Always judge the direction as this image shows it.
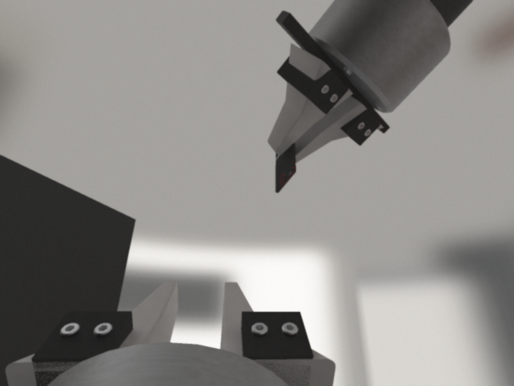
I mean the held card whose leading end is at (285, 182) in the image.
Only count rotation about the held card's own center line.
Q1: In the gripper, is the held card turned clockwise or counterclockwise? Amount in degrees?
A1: Counterclockwise, 24.7°
